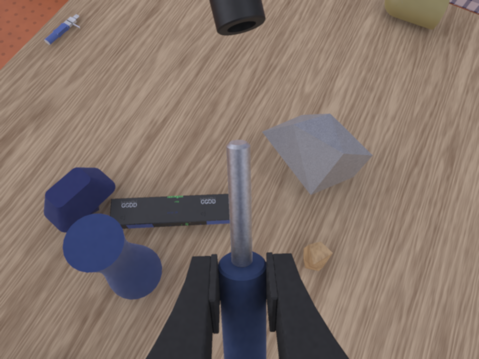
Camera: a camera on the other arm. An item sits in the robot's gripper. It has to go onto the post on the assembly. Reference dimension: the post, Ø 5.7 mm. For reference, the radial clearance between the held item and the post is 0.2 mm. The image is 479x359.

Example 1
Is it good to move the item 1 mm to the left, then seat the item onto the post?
No. Swing the item's rear end 12.2° to the right and 15.7° nearer to the camera, pivoting on its leading end. Then make that move, and push it straight on.
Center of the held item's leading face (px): [241, 27]
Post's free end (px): [238, 142]
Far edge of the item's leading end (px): [242, 33]
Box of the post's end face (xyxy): [229, 139, 246, 145]
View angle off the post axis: 72.4°
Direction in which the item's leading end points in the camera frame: [0.24, 0.96, 0.13]
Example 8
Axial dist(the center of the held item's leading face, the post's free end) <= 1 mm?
No
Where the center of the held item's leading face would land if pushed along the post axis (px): [244, 142]
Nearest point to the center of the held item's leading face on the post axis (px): [234, 27]
